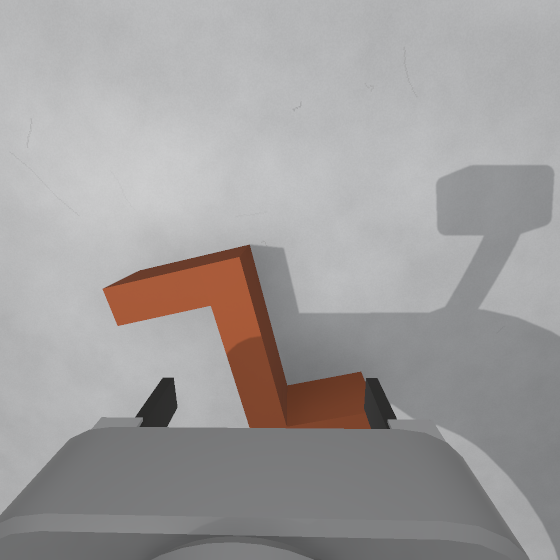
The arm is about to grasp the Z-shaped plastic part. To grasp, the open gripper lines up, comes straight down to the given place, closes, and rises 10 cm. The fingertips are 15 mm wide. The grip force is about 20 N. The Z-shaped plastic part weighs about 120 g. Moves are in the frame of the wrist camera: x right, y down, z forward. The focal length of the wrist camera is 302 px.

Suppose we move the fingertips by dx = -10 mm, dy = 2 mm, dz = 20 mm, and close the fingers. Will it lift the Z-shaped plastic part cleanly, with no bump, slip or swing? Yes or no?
Yes
